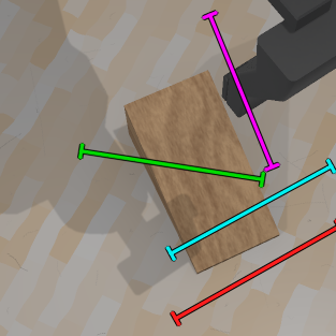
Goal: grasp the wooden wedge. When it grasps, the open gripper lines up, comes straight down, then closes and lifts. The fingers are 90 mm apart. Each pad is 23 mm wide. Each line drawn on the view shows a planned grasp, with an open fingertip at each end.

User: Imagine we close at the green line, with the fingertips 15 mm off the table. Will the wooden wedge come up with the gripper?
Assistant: No
